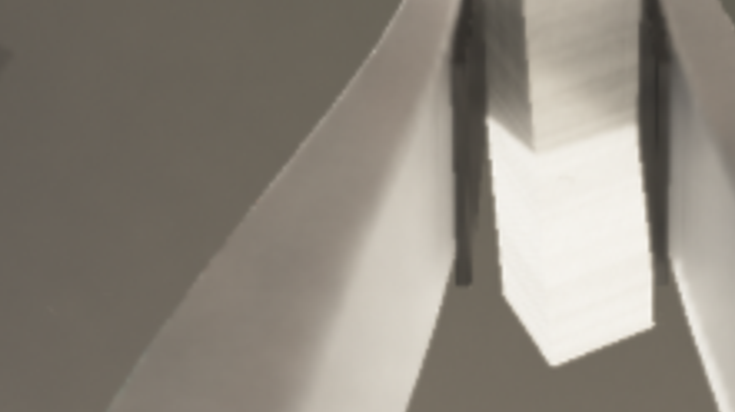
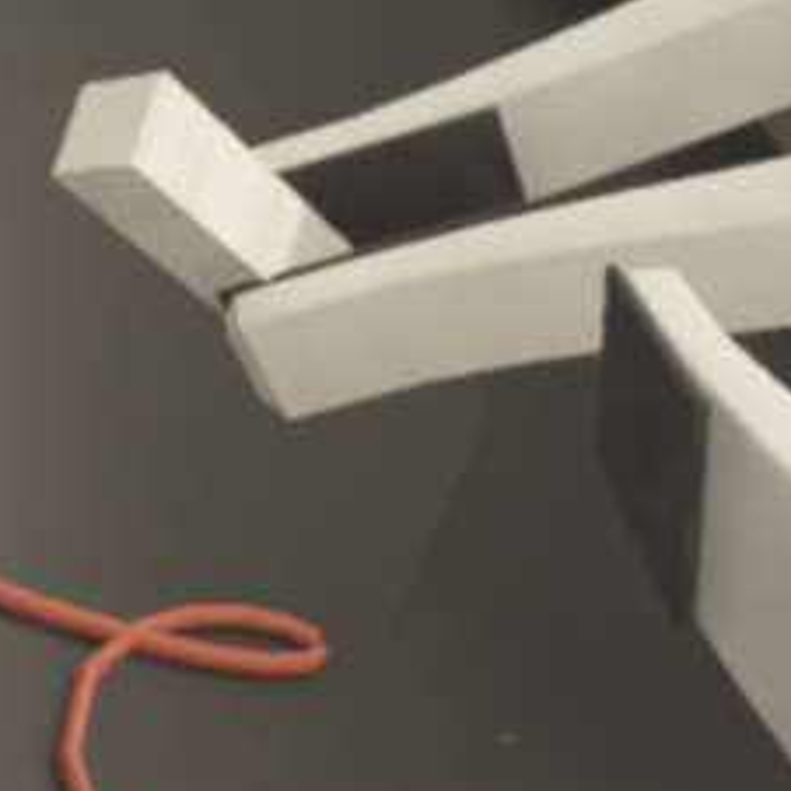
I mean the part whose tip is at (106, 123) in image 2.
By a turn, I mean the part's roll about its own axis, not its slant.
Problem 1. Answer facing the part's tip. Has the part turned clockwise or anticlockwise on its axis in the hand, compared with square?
Clockwise
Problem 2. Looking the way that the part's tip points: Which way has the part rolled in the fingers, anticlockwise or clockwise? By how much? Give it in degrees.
26° anticlockwise
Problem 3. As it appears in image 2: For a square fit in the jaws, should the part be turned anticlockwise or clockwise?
Anticlockwise
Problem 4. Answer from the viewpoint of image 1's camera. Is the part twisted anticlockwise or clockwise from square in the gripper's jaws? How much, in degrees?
26° anticlockwise
